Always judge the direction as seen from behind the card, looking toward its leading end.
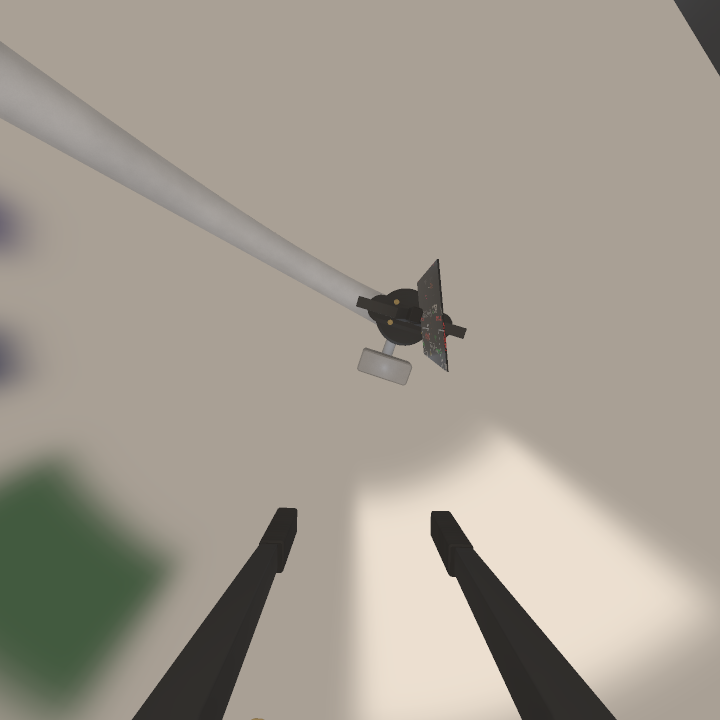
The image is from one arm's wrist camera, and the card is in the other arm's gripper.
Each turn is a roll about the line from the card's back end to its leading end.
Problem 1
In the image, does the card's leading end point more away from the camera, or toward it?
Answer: Toward

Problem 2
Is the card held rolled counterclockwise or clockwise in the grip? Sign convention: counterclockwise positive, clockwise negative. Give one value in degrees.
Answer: -24

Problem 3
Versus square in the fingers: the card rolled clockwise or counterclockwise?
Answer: Clockwise
